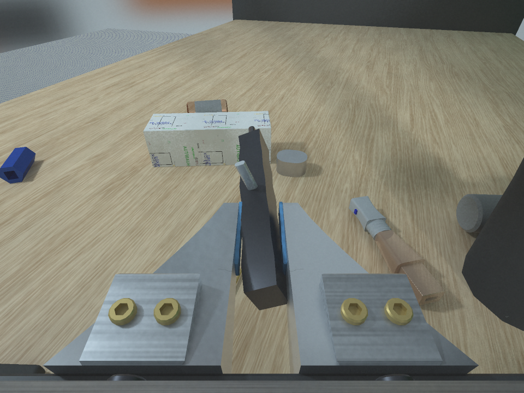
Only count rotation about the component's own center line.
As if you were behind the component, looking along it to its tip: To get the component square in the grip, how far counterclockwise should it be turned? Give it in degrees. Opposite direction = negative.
-20
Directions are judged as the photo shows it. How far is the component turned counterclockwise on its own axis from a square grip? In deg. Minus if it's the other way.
20
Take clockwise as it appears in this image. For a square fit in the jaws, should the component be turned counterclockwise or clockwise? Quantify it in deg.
clockwise, 20 degrees
